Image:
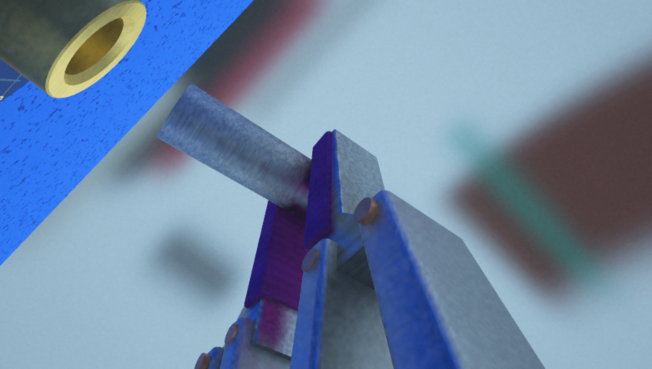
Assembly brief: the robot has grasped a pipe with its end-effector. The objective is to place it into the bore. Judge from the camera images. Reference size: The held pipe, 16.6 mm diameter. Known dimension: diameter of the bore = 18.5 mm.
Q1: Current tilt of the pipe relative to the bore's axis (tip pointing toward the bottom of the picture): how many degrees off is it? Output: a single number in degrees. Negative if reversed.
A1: 9
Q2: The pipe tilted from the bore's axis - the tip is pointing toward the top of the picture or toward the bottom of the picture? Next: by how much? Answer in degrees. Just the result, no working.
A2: 9° down
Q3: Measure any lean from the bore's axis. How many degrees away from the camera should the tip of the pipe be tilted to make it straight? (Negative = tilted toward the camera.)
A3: 3°
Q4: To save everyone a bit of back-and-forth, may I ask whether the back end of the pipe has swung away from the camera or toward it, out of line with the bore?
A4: Away
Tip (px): (174, 110)
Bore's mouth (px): (101, 51)
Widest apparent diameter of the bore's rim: 78 px
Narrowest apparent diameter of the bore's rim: 28 px
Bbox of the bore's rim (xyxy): [70, 22, 129, 80]
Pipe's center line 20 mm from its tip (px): (242, 151)
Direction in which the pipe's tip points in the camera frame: [-0.79, -0.50, -0.35]
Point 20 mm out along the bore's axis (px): (170, 108)
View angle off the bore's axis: 72°
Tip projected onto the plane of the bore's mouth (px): (102, 51)
